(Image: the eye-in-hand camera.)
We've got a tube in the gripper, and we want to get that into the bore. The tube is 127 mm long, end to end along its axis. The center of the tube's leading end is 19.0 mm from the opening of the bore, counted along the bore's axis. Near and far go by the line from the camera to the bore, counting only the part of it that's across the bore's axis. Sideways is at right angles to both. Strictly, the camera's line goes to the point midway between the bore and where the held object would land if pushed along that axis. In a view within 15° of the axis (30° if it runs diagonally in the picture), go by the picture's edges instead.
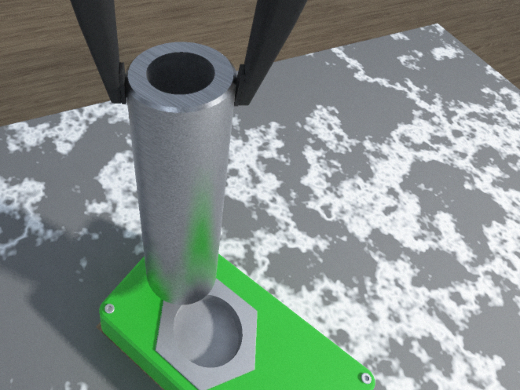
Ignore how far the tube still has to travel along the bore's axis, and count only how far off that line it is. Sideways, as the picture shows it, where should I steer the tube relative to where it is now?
Further right
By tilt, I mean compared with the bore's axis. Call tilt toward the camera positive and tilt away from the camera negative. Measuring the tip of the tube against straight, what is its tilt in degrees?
+6°
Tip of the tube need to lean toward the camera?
No
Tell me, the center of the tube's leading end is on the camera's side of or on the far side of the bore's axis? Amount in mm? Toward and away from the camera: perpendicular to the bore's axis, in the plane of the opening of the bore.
far side, 14.9 mm
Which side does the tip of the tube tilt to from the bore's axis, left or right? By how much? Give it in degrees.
right, 9 degrees
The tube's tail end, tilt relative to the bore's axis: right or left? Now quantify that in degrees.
left, 9 degrees
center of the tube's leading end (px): [181, 271]
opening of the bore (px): [207, 329]
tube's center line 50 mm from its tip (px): [181, 214]
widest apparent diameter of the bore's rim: 74 px
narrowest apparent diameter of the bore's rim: 67 px
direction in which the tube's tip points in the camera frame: [0.04, 0.70, 0.71]
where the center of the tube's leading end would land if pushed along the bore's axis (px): [177, 283]
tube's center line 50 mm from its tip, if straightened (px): [193, 229]
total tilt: 10 degrees
